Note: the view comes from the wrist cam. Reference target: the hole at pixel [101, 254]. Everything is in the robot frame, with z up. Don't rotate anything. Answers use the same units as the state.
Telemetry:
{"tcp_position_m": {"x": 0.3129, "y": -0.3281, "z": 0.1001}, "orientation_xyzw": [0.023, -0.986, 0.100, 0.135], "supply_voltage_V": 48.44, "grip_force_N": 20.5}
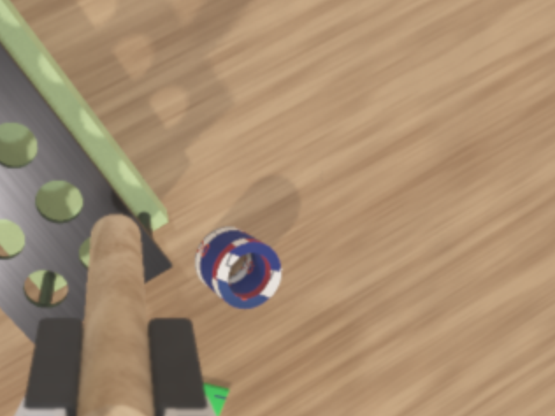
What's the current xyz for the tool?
{"x": 0.3129, "y": -0.3281, "z": 0.1001}
